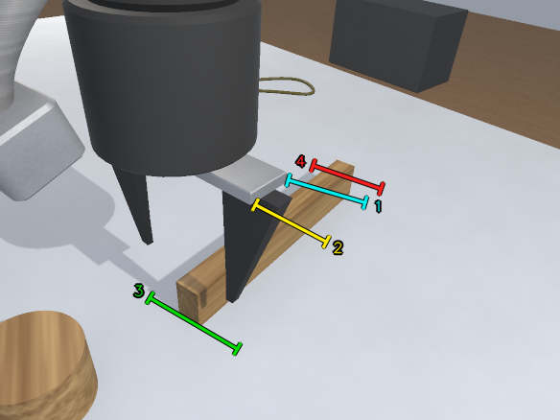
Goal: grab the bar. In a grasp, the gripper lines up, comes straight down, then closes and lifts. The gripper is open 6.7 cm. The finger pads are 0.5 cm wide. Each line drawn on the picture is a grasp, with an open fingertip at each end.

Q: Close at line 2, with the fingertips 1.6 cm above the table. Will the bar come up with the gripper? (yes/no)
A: yes
